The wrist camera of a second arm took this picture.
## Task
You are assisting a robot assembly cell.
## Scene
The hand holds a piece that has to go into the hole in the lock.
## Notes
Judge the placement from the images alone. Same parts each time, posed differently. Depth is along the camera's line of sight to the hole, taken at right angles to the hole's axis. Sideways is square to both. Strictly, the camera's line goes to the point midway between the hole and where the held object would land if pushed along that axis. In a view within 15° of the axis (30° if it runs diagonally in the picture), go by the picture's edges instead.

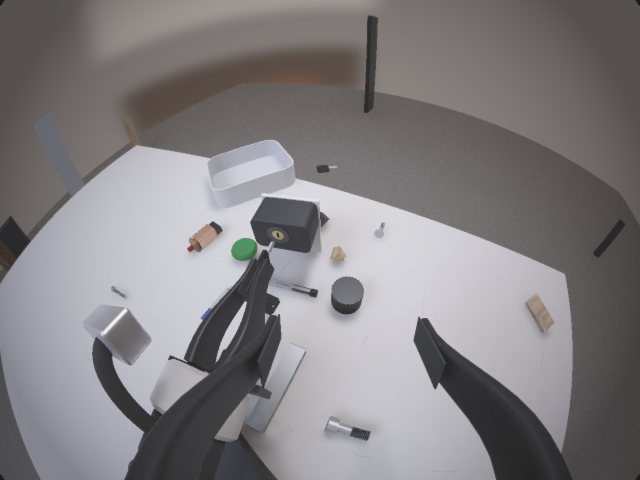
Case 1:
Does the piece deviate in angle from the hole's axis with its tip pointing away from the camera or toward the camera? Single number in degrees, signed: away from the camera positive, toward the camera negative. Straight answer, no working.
-1

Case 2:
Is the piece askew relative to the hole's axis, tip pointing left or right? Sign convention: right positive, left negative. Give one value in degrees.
+2

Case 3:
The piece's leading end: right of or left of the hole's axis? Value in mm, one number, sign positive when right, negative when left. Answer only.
-1.2
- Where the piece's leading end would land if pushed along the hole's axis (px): (276, 236)
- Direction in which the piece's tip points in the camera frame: [0.26, -0.73, 0.63]

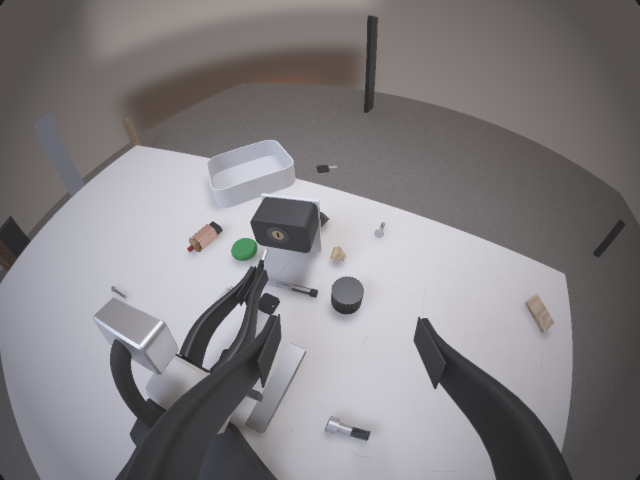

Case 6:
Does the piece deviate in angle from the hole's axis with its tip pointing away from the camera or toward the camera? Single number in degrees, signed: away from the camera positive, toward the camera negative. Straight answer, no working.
-7

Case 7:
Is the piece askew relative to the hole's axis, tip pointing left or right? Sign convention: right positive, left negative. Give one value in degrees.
-5

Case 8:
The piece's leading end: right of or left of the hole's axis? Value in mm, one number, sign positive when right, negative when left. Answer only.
-4.8
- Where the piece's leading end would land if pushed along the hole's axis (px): (270, 242)
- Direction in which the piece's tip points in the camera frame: [0.19, -0.83, 0.53]

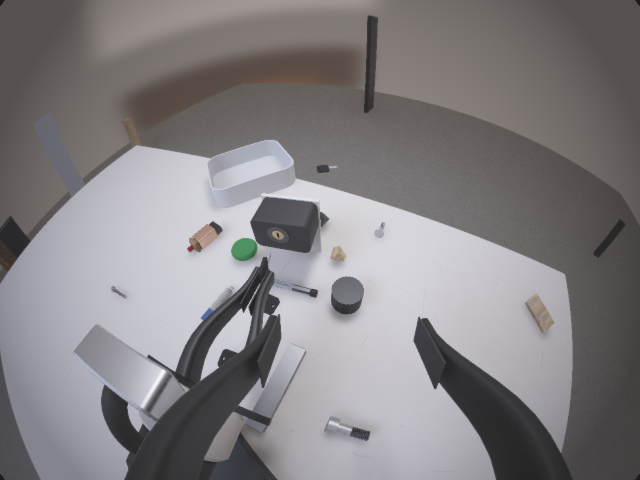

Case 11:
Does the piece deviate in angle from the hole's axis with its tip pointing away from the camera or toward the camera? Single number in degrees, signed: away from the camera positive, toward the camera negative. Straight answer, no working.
+20

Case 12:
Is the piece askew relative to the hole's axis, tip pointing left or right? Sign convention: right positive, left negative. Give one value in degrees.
-4

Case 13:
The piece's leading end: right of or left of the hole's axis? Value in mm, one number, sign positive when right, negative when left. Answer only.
+0.6
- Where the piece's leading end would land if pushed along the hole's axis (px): (278, 236)
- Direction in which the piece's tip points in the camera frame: [0.03, -0.54, 0.84]

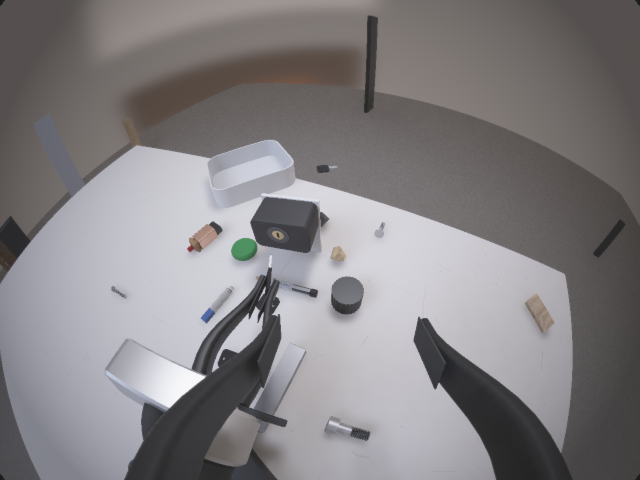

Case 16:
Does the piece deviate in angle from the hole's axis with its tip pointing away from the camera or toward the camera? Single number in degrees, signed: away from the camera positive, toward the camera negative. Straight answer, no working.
-5

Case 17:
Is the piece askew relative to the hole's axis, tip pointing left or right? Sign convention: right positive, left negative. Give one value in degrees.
-16

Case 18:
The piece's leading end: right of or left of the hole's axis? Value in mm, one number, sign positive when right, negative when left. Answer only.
+1.4
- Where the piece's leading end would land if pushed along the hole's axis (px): (279, 235)
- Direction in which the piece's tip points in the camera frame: [-0.01, -0.87, 0.50]
